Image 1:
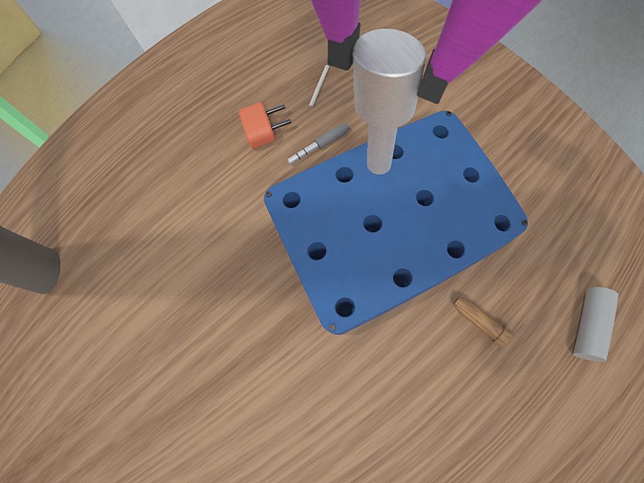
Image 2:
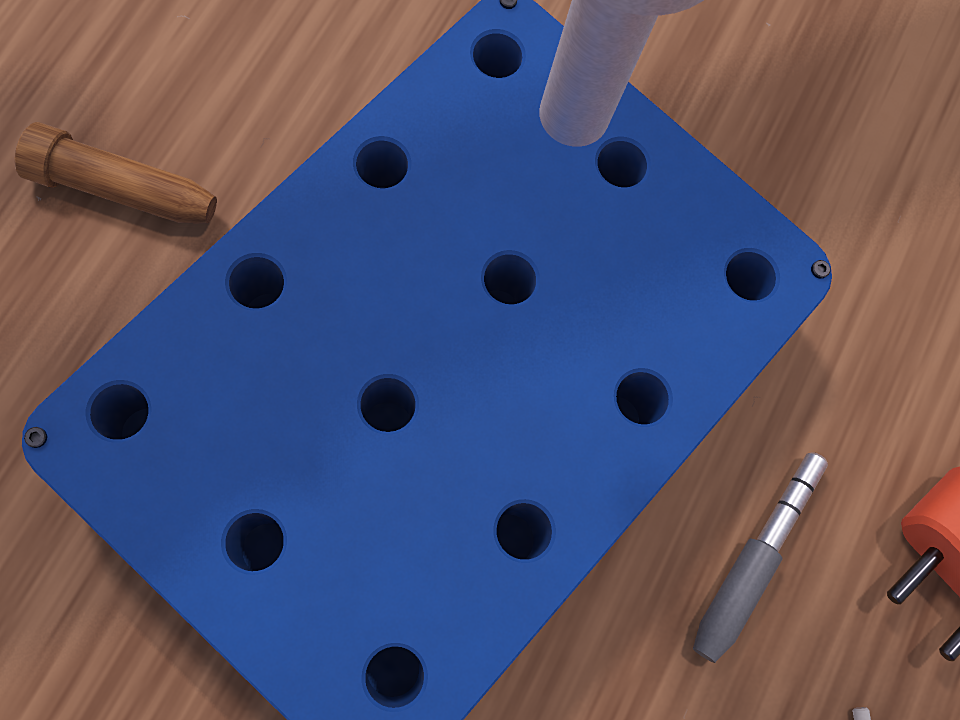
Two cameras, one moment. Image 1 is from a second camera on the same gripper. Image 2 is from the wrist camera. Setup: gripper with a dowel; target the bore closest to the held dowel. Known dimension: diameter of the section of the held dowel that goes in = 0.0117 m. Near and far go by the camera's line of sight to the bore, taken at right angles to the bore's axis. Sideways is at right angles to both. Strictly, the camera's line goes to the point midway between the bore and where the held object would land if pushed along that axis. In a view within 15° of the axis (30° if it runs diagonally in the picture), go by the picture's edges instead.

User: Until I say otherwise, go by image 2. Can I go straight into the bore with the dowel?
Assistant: Yes. It's lined up and straight, so push it straight in.
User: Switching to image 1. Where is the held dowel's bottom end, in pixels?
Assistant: [378, 163]
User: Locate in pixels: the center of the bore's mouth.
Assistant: [372, 223]
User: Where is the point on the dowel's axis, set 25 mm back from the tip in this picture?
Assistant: [382, 134]
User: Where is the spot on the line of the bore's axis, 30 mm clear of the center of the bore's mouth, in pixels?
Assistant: [374, 206]
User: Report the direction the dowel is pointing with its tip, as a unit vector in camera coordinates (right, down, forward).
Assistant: [0.09, 0.28, 0.96]
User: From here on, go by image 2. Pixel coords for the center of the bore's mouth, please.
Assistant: [510, 278]
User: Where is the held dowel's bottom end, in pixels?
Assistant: [574, 114]
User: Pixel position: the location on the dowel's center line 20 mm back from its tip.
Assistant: [599, 48]
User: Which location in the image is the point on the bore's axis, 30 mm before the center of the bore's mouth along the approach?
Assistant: [527, 233]
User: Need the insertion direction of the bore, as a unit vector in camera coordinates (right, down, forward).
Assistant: [-0.10, 0.24, 0.97]
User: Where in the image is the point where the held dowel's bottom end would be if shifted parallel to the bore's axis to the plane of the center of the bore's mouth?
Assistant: [510, 277]
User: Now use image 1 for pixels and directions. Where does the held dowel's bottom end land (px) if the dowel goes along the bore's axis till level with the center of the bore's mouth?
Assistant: [372, 223]
